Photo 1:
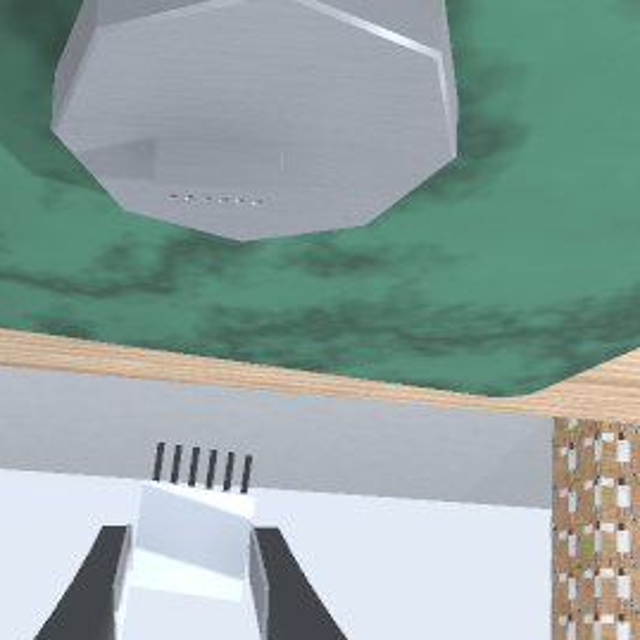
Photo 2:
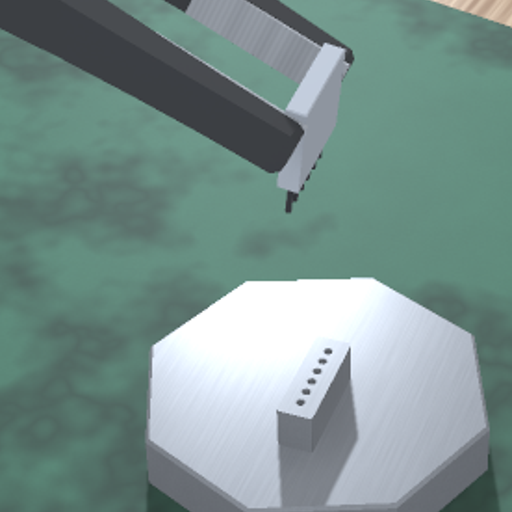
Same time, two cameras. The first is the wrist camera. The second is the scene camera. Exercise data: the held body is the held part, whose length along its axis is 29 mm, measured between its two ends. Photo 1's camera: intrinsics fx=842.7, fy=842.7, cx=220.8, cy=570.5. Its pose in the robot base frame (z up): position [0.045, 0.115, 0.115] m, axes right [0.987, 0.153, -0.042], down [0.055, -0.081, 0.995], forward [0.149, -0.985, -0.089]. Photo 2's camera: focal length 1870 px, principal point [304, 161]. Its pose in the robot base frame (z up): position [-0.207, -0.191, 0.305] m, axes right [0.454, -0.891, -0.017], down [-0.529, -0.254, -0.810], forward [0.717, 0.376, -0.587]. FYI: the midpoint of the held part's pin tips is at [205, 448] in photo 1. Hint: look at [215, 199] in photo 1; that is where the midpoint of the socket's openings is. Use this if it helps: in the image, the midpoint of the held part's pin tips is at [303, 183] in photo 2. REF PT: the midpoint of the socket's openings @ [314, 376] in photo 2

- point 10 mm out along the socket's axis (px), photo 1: [213, 246]
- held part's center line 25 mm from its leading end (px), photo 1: [187, 574]
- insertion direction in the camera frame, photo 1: [0.04, -1.00, 0.09]
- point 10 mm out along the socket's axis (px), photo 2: [313, 342]
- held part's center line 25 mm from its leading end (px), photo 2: [314, 92]
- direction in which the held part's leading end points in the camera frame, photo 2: [-0.08, 0.72, 0.69]
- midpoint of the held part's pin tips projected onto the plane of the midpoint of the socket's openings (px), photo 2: [307, 373]
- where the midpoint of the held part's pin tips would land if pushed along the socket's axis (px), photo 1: [216, 195]
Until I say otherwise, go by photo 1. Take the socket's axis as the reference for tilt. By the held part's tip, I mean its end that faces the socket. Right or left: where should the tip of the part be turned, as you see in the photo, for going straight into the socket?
left
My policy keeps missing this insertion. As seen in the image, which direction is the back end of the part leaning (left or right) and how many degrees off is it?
Left, 6 degrees
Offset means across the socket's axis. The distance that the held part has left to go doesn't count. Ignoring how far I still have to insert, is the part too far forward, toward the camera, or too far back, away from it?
It's too far forward.
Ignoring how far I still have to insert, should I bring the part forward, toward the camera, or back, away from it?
I should bring it back.
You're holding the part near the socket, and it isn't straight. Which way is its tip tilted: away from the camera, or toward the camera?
toward
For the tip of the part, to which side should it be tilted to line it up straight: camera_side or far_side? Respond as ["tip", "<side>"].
["tip", "far_side"]
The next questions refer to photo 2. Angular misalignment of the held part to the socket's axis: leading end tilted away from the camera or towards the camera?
away
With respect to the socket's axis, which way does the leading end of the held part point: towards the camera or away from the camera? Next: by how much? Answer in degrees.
away, 8°
